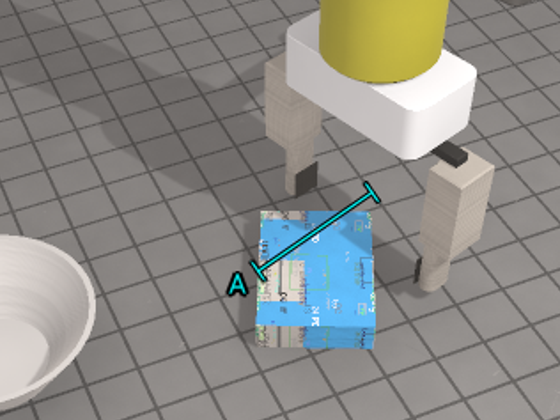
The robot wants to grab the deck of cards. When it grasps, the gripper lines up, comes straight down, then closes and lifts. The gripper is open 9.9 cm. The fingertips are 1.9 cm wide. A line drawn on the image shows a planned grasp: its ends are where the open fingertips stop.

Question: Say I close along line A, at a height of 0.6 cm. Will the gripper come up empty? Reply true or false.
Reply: true
